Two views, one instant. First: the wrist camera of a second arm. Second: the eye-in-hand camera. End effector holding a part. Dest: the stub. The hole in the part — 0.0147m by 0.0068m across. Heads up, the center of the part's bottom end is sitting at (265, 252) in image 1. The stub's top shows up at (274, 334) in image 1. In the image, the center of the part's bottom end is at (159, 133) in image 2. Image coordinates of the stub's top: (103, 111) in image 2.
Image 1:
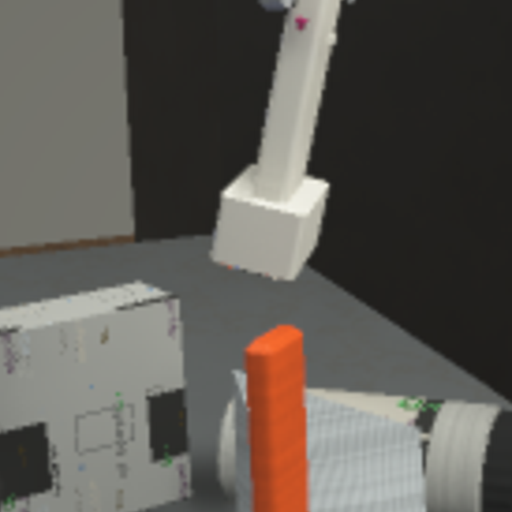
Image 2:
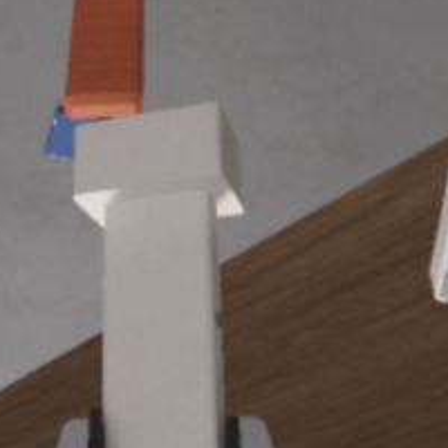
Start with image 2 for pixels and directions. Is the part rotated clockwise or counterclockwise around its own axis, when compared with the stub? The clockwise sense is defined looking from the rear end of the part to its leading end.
counterclockwise
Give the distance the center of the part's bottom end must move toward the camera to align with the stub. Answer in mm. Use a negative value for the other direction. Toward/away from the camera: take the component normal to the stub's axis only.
-7.1
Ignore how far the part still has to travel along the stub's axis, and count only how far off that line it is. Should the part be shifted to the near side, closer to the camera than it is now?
No
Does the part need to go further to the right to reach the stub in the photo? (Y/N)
N
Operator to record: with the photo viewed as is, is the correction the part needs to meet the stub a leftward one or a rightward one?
Leftward
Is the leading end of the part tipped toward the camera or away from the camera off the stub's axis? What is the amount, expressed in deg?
toward, 14.7 degrees
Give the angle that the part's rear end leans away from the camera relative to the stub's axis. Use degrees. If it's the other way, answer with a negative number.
14.7
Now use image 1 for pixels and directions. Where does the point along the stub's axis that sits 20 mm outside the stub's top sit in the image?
(269, 219)
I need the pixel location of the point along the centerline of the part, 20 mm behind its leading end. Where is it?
(286, 145)
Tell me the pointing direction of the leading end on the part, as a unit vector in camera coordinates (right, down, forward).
[-0.20, 0.90, 0.38]
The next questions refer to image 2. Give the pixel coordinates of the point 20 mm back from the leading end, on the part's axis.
(161, 254)
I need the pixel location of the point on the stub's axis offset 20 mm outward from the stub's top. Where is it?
(99, 202)
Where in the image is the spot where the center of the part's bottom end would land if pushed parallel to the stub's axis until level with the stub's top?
(158, 82)
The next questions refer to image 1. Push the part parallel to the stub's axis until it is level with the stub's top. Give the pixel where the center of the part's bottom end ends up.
(267, 316)
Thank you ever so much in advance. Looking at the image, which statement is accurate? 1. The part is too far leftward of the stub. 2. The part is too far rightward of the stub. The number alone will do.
1
